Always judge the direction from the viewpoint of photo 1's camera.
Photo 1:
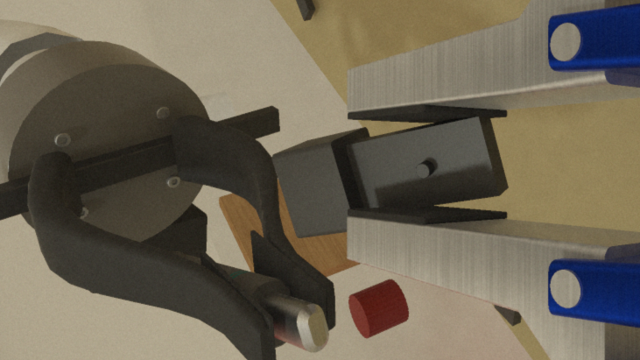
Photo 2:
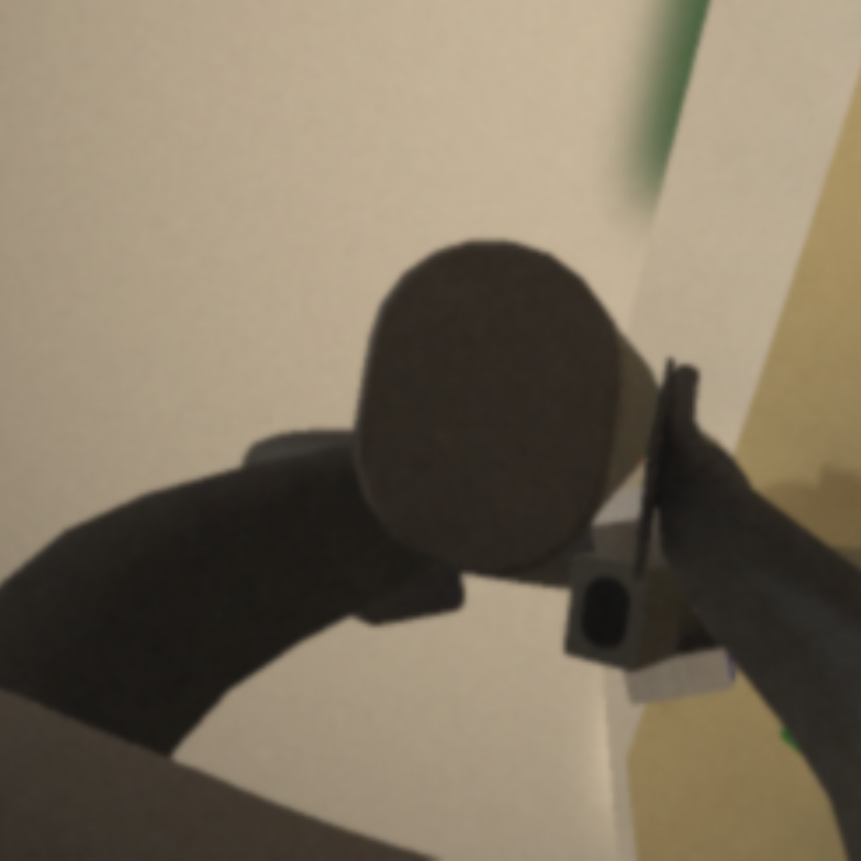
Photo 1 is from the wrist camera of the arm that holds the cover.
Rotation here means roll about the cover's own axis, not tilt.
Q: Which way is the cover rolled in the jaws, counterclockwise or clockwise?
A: counterclockwise
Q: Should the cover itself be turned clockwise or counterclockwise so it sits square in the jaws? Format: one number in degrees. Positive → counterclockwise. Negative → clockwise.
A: -16
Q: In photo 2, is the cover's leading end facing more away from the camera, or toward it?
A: toward
